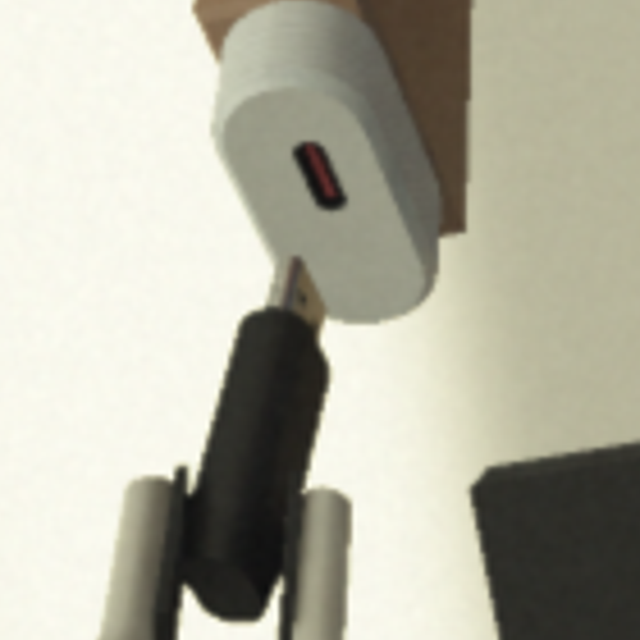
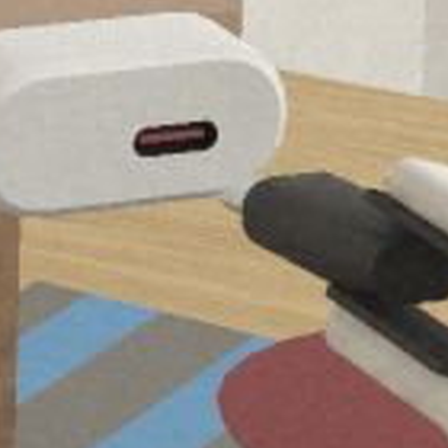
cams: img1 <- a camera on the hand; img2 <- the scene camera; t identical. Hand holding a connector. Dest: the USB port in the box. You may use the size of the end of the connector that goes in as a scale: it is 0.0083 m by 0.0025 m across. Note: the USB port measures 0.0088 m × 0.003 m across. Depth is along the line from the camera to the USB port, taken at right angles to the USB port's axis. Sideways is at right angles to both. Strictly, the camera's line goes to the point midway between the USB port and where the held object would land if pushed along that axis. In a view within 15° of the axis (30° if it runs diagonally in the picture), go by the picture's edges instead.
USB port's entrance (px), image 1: [320, 176]
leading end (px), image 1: [302, 284]
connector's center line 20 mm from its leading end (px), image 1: [254, 470]
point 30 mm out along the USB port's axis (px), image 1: [294, 423]
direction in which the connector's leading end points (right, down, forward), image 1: [0.21, -0.79, 0.58]
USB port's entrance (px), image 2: [175, 138]
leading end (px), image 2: [261, 191]
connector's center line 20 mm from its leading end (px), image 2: [357, 240]
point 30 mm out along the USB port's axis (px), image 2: [320, 249]
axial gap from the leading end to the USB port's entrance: 15.3 mm
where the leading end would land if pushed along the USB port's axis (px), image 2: [189, 137]
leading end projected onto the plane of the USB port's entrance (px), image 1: [315, 165]
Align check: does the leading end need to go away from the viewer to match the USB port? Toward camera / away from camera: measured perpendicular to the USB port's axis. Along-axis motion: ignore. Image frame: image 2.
no
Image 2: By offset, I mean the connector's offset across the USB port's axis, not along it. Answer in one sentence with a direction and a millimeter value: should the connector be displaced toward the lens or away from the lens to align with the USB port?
It should be displaced 1.1 mm toward the lens.
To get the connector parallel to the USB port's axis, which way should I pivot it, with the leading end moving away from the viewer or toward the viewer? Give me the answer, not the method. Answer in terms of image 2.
toward
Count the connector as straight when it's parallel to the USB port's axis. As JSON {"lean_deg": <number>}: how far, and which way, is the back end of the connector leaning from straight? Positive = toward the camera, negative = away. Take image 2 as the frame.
{"lean_deg": 6}
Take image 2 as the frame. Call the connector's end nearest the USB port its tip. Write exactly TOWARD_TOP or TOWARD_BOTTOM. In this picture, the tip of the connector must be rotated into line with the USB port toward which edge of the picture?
TOWARD_TOP
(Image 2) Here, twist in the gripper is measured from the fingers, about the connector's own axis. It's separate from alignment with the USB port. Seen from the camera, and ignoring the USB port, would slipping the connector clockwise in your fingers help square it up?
Yes
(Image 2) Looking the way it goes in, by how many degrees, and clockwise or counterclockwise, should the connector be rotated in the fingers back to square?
It should be rotated 21° clockwise back to square.
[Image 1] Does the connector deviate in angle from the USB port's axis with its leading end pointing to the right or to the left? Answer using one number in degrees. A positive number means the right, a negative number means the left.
6
